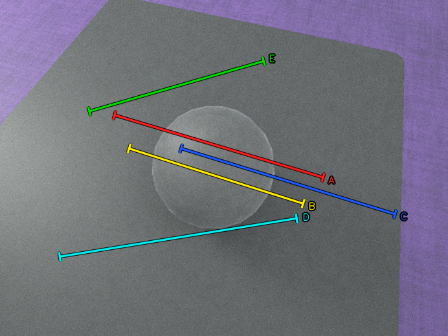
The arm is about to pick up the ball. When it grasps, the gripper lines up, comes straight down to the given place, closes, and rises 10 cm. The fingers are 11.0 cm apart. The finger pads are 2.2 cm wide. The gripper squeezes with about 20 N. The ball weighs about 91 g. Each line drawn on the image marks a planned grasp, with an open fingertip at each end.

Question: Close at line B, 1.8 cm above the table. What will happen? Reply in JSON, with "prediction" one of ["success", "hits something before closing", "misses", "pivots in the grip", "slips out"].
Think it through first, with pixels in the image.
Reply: Open fingertips: [129, 148] and [303, 203]
Way in: clear.
The fingers overlap it by 4.8 cm from their tips.
Width at the pads: 6.6 cm
Once gripped, the pads press on it head-on.
Weight: about 91 g
Center of mass: [213, 166], 0.2 cm horizontally from the middle of where it's gripped
The pads can hold that.
Answer: {"prediction": "success"}
